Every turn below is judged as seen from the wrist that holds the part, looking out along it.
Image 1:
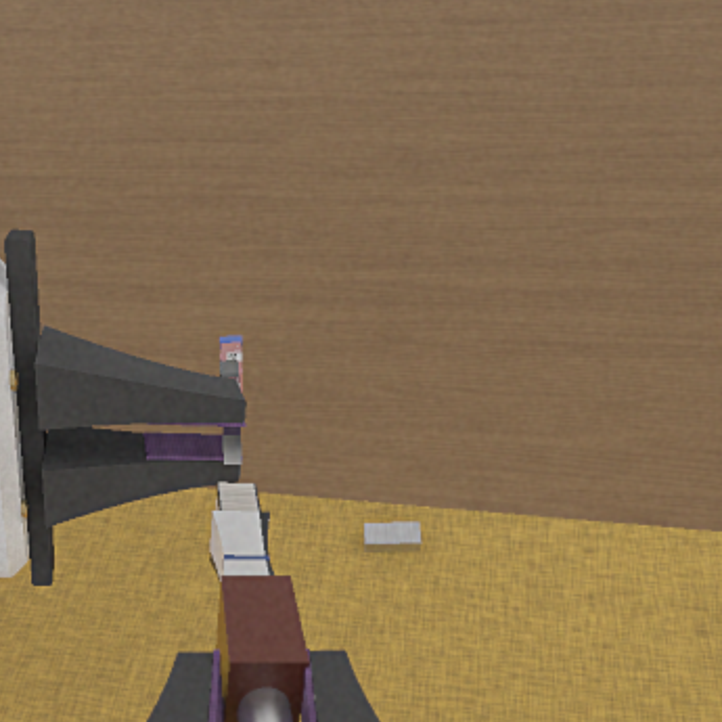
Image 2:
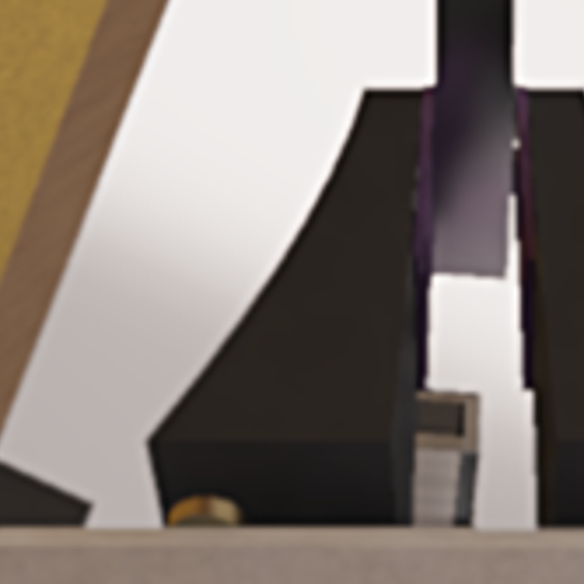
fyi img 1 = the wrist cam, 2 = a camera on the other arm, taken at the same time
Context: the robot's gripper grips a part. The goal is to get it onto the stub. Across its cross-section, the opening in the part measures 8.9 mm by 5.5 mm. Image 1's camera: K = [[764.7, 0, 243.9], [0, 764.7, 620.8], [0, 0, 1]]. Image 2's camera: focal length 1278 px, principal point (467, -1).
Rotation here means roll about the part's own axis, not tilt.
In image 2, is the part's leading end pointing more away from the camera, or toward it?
Toward

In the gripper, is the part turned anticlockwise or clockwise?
Clockwise
